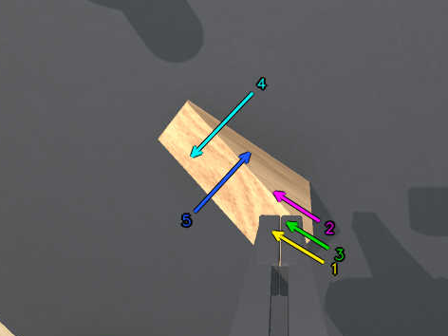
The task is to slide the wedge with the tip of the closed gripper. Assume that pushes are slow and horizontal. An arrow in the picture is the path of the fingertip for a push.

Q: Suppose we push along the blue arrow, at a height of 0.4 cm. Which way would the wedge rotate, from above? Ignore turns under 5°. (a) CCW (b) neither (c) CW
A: c
